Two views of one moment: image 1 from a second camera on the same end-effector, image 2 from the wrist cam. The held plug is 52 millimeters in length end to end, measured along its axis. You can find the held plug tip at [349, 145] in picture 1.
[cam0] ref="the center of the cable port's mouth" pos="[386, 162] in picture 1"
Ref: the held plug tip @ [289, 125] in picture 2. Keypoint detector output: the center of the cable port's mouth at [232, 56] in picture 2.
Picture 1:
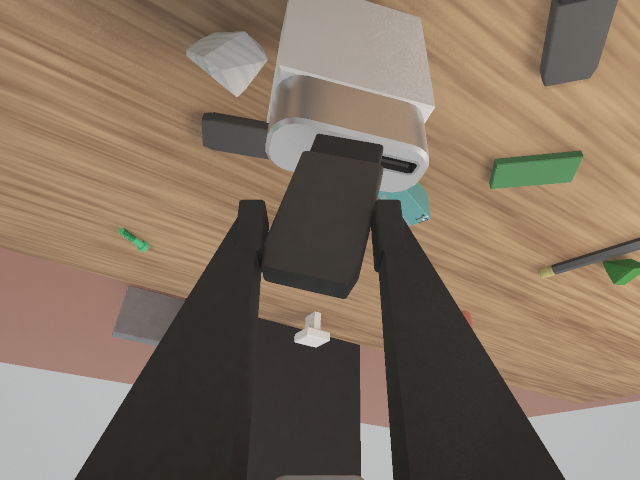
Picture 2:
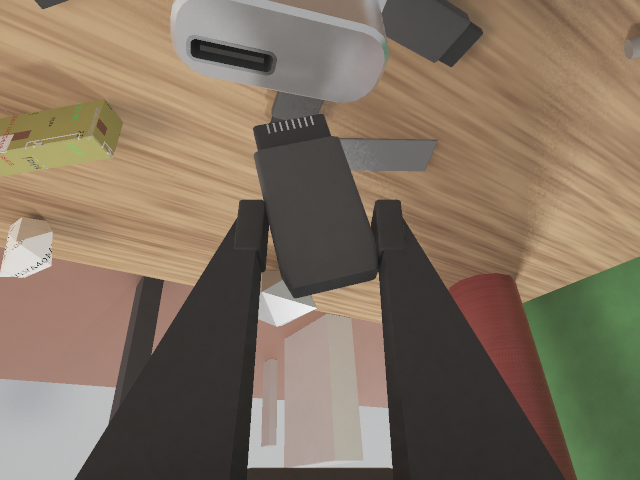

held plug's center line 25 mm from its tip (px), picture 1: [330, 202]
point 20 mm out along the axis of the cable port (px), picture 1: [389, 207]
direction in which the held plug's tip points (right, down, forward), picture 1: [0.25, -0.77, 0.59]
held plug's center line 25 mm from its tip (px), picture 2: [309, 194]
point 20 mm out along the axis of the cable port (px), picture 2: [226, 106]
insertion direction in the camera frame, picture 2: [-0.04, -0.85, 0.52]
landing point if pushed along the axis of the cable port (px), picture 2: [289, 104]
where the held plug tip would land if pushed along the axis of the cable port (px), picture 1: [349, 124]

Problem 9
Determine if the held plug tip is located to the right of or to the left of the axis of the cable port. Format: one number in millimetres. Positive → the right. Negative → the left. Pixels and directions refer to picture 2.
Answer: +16.8

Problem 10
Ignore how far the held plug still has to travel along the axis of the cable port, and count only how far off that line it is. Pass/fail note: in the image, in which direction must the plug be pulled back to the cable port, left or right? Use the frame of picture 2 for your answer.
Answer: Left

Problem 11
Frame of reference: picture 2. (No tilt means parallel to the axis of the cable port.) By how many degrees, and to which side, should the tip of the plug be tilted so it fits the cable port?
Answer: 12° to the right

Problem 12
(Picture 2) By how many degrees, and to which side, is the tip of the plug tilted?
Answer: 12° to the left

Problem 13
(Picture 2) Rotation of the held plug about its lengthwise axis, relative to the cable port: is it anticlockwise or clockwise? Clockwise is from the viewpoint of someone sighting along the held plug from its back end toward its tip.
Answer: anticlockwise

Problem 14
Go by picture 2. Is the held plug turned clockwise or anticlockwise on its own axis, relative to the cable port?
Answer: anticlockwise

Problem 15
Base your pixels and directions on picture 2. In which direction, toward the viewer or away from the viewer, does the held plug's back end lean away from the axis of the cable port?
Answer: away

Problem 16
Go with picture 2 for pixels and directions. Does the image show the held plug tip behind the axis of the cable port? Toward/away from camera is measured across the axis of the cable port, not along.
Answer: yes

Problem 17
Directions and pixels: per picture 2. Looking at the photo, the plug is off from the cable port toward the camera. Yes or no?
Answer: No

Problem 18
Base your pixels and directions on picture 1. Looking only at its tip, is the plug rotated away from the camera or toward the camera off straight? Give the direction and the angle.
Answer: Away from the camera, 6°

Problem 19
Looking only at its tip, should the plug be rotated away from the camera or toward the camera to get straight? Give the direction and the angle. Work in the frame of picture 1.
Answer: Toward the camera, 6°
